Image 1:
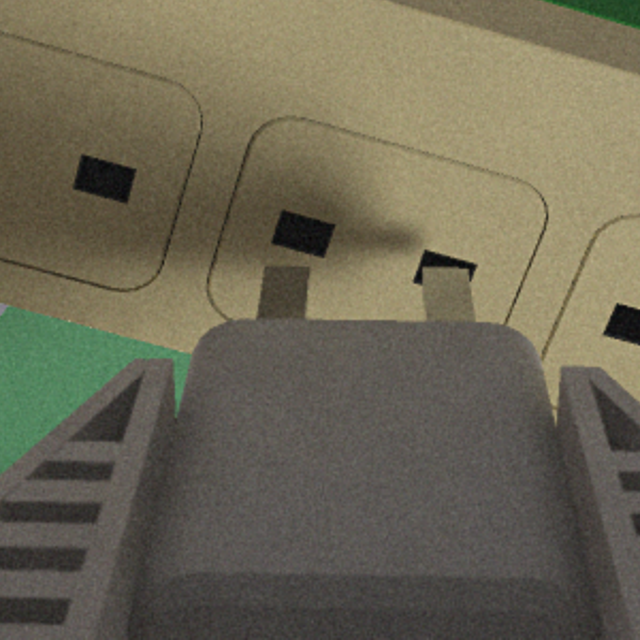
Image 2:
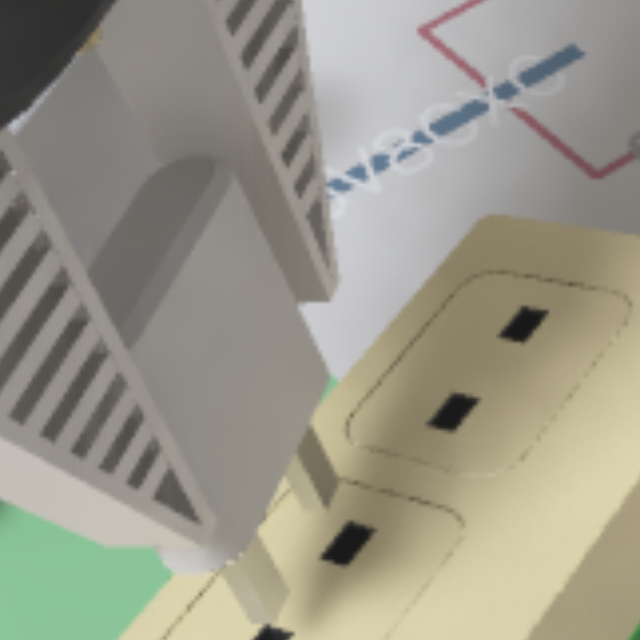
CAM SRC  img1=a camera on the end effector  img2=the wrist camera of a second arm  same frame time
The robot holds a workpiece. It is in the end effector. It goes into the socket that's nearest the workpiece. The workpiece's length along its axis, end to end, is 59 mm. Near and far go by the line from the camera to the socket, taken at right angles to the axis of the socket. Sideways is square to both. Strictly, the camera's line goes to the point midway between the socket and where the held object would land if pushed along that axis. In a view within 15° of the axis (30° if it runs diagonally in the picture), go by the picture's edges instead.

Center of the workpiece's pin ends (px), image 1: [366, 277]
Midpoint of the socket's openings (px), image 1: [374, 253]
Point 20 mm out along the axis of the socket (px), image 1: [374, 338]
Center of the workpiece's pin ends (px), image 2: [298, 552]
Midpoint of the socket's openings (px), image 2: [306, 595]
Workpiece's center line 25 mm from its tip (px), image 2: [234, 434]
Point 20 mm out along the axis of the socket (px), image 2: [257, 505]
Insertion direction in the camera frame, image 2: [0.29, 0.71, 0.64]
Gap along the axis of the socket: 8 mm
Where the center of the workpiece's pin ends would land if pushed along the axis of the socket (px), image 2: [318, 589]
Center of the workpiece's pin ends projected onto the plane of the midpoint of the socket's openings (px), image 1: [366, 244]

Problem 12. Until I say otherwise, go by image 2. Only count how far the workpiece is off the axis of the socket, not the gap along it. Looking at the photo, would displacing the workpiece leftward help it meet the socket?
Yes

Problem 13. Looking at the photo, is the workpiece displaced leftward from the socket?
No

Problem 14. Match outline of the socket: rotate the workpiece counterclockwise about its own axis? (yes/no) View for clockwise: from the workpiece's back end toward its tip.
No

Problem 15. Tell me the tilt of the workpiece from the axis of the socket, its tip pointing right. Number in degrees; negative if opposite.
0
